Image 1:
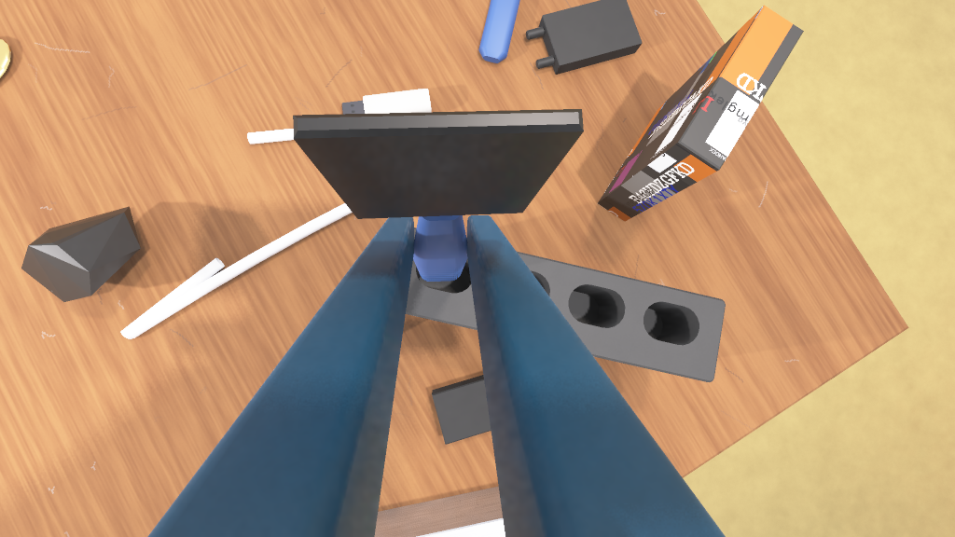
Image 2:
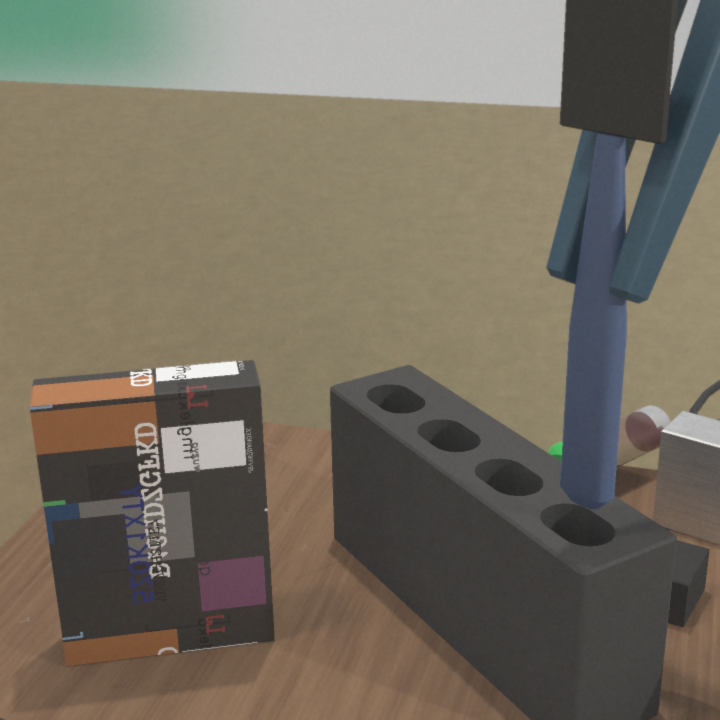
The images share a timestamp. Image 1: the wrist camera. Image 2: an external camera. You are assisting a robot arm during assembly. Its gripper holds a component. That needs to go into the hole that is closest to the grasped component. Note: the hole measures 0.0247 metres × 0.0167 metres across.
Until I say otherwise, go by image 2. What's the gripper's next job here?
Twist the component 15.6° clockwise, as seen from its top. Then slide it straight in.

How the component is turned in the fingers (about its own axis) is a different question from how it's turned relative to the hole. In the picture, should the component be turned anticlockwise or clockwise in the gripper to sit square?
clockwise

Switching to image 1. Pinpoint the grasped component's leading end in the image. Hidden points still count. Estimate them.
(440, 271)

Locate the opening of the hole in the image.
(445, 271)

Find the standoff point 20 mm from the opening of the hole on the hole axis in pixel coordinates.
(445, 265)

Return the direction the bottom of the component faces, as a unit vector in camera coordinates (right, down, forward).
[-0.06, 0.12, 0.99]

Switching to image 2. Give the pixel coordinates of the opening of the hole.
(577, 524)

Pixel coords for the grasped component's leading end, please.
(586, 501)

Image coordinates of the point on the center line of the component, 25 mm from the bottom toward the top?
(591, 425)

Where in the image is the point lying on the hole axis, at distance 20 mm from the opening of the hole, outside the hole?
(581, 464)

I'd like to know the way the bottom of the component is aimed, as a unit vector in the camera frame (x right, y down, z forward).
[0.02, 0.91, 0.42]

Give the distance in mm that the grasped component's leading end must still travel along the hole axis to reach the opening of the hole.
8.1 mm

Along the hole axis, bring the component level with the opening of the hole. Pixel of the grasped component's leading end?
(584, 525)

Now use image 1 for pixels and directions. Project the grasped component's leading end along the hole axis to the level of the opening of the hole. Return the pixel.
(440, 273)

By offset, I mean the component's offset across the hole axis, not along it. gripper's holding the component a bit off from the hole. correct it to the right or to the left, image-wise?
to the right

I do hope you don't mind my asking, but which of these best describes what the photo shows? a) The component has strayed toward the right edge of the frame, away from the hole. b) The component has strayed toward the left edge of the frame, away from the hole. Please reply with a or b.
b
